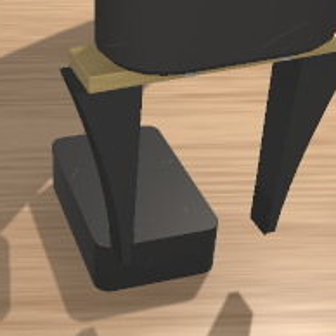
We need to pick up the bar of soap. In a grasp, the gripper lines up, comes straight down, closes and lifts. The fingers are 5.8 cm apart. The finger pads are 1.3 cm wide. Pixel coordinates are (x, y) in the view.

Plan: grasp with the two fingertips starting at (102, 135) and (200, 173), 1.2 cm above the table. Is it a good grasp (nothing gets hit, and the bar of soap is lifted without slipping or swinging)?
No
